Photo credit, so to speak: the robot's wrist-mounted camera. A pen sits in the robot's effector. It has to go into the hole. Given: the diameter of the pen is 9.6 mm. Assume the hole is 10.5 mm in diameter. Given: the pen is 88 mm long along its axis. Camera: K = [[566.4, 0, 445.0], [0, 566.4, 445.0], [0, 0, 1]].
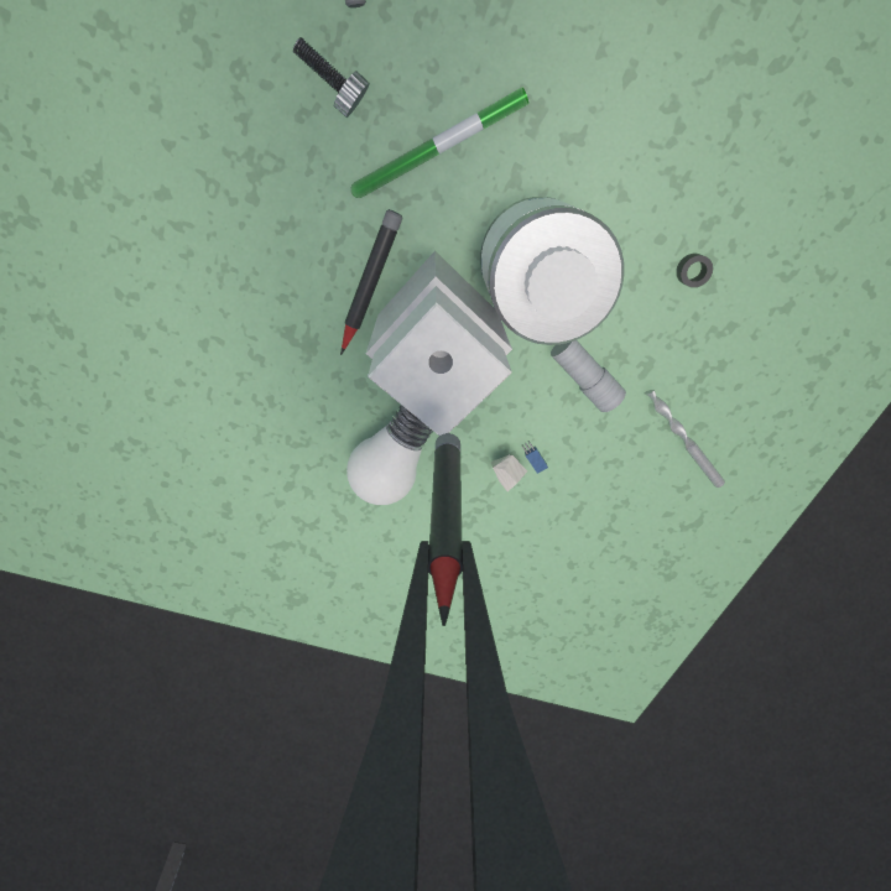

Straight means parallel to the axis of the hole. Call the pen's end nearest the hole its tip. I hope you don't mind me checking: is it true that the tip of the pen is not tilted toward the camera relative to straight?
No

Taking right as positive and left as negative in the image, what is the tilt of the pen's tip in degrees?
2°

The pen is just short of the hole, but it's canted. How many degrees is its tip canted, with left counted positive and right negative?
-2°

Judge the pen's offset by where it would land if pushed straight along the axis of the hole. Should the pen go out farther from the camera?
No

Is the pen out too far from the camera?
Yes
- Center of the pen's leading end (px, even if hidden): (447, 442)
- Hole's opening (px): (440, 362)
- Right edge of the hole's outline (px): (453, 361)
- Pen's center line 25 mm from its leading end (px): (447, 480)
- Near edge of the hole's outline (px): (440, 350)
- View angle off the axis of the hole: 20°
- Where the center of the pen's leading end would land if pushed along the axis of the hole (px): (445, 399)
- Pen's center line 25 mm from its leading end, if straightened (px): (449, 477)
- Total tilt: 3°
